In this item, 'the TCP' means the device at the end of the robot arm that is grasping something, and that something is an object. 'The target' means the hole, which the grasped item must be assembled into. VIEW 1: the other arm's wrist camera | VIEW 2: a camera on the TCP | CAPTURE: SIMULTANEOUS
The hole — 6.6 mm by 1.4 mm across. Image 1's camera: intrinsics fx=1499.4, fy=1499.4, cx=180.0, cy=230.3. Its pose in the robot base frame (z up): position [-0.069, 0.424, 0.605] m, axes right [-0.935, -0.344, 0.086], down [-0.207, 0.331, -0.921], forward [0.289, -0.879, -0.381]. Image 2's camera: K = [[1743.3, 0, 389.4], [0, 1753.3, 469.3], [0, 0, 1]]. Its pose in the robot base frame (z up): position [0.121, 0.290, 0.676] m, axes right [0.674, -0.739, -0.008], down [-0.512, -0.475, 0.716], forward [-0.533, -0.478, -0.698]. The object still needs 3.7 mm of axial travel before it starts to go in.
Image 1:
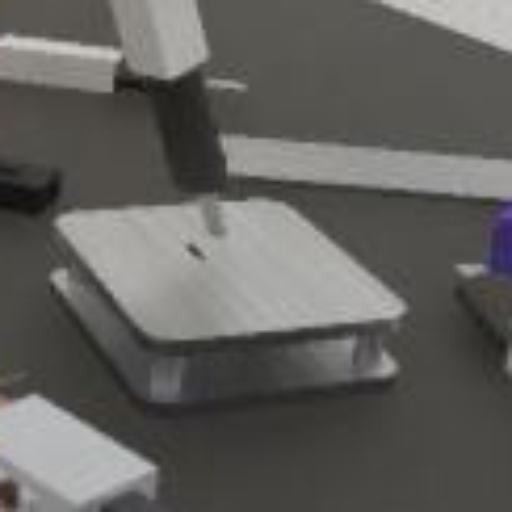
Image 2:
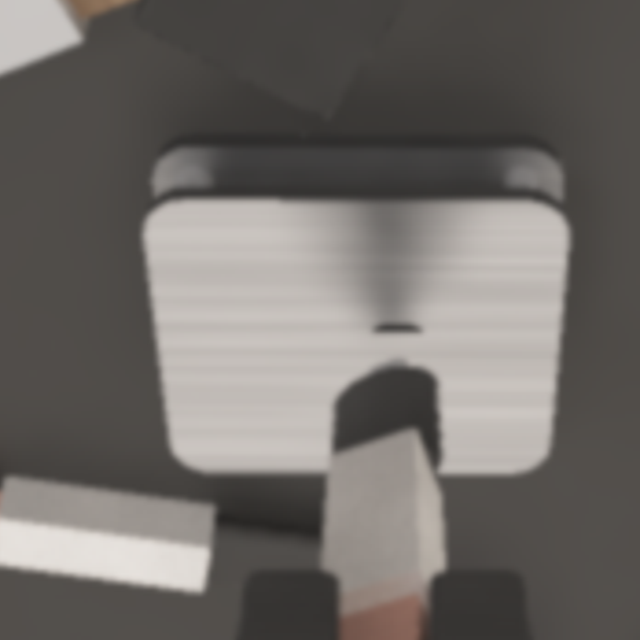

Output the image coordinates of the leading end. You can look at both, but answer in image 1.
[216, 235]

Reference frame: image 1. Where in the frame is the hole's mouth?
[195, 251]

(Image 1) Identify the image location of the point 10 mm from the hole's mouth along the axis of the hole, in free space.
[200, 200]

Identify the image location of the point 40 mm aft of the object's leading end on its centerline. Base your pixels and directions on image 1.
[161, 34]

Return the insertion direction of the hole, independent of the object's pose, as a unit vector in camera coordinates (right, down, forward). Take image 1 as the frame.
[-0.09, 0.92, 0.38]

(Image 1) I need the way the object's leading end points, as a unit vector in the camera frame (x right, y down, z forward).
[0.24, 0.84, 0.48]

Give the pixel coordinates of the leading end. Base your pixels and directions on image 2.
[386, 364]

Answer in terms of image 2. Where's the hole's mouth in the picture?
[397, 328]

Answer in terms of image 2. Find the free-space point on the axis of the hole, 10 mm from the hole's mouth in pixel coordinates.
[397, 379]

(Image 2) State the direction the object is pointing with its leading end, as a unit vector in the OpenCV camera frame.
[0.00, -0.43, 0.90]

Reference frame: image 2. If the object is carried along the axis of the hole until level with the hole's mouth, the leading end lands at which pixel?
[386, 345]

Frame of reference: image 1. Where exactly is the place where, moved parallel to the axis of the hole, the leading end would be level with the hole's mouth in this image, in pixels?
[214, 253]

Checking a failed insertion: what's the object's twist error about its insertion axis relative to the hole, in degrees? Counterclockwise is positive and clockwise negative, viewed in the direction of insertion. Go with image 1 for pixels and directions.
19.6°

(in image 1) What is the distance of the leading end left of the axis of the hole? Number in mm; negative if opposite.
-3.4

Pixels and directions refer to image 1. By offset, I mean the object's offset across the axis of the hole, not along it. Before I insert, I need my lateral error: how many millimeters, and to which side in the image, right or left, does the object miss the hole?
3.4 mm, right

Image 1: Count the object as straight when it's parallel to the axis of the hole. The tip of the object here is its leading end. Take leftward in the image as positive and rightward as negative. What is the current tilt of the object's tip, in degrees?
-18.4°

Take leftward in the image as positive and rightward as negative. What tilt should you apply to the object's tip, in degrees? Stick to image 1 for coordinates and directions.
18.4°

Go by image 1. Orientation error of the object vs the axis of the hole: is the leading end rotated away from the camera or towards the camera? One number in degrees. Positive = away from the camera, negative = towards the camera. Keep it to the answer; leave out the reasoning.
8.5

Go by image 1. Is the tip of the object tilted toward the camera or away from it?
away
